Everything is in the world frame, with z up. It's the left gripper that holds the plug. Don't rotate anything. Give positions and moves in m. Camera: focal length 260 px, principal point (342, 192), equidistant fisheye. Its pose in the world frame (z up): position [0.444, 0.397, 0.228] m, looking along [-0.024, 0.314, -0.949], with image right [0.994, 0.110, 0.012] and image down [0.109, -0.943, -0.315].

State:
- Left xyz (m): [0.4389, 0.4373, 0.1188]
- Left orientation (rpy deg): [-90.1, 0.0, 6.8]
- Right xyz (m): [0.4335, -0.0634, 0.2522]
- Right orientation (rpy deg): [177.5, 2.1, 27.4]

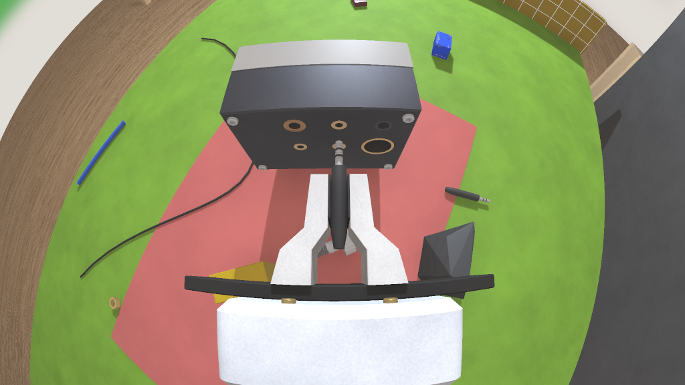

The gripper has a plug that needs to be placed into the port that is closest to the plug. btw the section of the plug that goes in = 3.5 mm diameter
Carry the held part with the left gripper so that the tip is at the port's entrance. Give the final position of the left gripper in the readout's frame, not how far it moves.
[0.4379, 0.4461, 0.1197]
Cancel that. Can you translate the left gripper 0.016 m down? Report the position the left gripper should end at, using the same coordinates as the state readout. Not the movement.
[0.4389, 0.4373, 0.1028]
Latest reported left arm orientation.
[-90.1, 0.0, 6.8]
